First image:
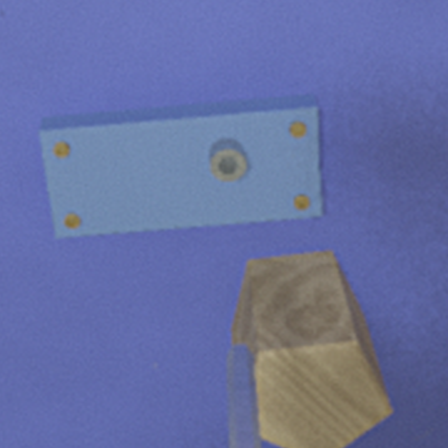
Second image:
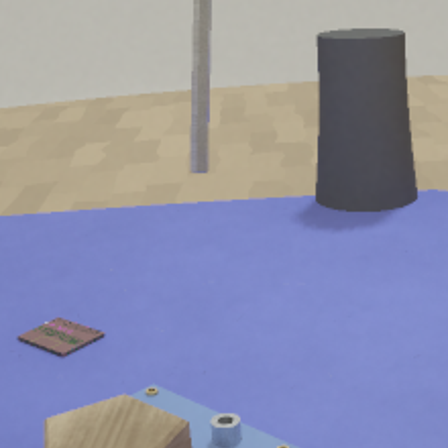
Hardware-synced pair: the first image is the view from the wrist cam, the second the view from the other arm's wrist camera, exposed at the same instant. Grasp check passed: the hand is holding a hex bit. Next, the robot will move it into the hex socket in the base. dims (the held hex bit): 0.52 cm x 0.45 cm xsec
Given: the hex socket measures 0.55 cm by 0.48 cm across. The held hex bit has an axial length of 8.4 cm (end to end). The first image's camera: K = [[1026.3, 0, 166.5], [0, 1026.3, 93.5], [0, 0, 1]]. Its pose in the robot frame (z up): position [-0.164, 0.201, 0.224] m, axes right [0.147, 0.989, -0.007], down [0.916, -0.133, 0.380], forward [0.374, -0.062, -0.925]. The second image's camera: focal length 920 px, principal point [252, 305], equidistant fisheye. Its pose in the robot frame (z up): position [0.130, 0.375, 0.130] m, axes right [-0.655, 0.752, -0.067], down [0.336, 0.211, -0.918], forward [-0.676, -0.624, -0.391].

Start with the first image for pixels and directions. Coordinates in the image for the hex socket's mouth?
[228, 165]

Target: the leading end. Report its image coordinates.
[239, 355]

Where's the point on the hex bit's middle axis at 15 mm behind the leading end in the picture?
[242, 397]

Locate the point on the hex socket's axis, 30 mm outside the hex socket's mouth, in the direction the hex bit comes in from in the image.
[234, 223]

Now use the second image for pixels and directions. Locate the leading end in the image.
[199, 172]

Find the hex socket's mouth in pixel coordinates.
[225, 420]

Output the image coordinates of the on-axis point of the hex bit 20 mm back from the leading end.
[200, 101]

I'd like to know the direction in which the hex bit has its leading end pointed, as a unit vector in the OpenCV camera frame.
[-0.03, 0.96, 0.27]

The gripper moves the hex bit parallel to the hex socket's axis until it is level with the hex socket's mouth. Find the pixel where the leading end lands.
[221, 418]

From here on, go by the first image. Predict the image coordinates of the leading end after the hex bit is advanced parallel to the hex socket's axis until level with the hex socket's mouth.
[221, 166]

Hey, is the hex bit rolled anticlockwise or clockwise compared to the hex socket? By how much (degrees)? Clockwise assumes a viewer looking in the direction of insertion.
Hard to tell from this view: probably between 18 degrees clockwise and 14 degrees anticlockwise. I'd look again from closer, or from another side.

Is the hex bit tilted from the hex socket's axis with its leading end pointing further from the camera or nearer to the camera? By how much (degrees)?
9 degrees further
